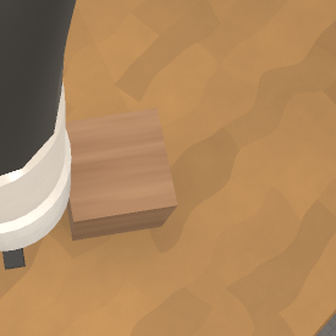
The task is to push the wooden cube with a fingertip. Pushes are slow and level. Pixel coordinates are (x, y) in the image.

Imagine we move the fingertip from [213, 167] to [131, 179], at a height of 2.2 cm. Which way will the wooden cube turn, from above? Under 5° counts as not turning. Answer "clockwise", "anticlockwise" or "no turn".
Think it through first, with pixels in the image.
In the image, it goes mostly left.
The center of mass is at [112, 178].
The push's line passes through the center of mass.
Pushing left, through the center of mass, slides it with almost no turn.
Answer: no turn
